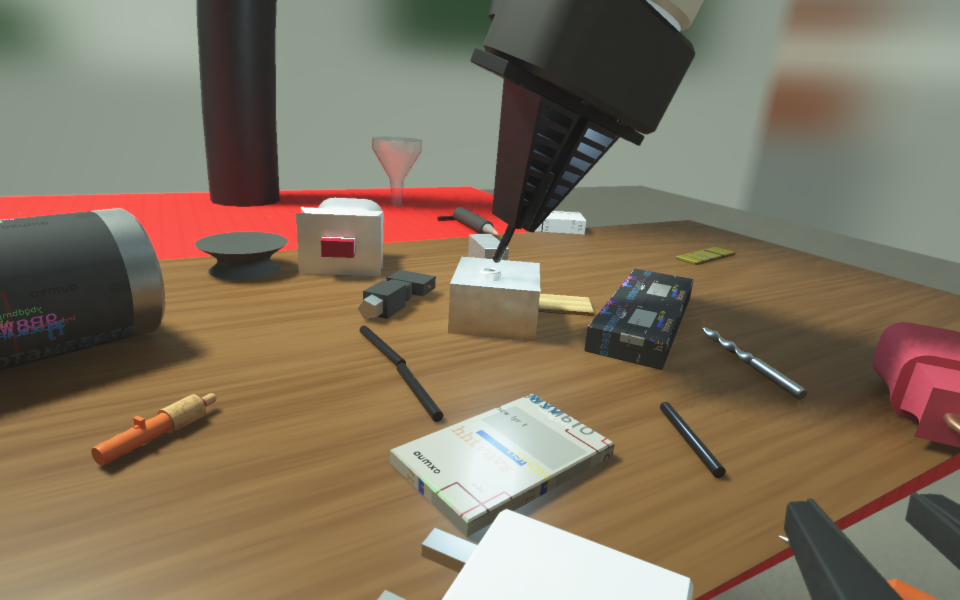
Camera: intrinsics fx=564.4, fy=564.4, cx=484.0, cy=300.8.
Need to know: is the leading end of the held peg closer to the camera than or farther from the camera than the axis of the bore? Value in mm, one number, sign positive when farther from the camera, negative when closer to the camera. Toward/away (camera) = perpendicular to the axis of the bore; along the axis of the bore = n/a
+2.5

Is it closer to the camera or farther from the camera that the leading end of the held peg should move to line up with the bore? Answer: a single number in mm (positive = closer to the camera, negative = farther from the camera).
+2.5

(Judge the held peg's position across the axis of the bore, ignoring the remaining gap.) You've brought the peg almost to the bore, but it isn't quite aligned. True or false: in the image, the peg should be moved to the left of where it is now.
True

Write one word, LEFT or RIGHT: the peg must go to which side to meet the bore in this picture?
LEFT

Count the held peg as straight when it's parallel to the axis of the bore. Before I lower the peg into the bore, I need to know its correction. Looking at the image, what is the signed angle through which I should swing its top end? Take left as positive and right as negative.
20°

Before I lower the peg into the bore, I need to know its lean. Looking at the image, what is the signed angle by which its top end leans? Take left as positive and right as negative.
-20°
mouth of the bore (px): (489, 269)
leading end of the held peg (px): (495, 262)
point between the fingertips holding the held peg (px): (512, 223)
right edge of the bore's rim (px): (495, 270)
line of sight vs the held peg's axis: 75 deg
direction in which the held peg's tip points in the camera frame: [-0.41, 0.85, 0.32]
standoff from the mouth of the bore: 3.4 mm
